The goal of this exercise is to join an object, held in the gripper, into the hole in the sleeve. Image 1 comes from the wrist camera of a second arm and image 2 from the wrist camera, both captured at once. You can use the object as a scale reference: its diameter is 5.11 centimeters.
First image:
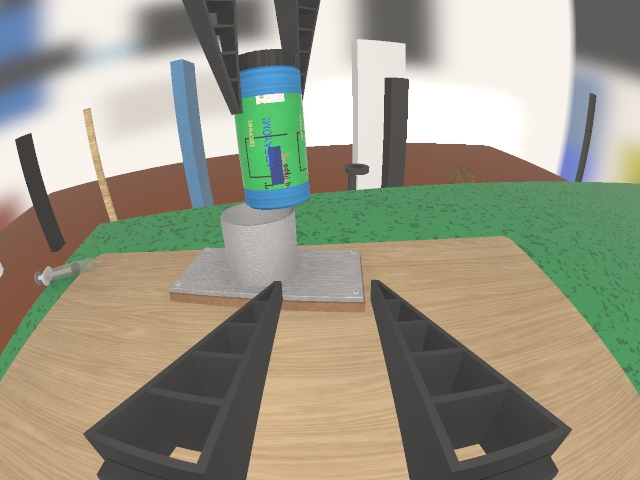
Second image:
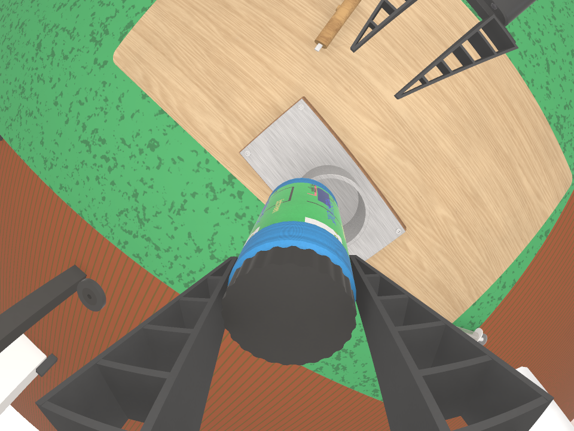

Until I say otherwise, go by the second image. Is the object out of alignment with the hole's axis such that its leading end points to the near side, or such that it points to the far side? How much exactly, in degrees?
3 deg to the near side
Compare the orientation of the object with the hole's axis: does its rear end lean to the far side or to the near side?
Far side
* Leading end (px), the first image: [278, 200]
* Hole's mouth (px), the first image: [257, 211]
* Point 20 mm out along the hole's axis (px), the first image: [254, 186]
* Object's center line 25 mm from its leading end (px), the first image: [274, 169]
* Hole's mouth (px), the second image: [329, 214]
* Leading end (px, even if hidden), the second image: [302, 212]
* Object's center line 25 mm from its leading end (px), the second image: [300, 226]
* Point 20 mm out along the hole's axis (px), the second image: [330, 223]
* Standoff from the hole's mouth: 4.1 mm
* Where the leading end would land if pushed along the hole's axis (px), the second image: [302, 211]
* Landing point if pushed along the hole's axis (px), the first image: [278, 205]
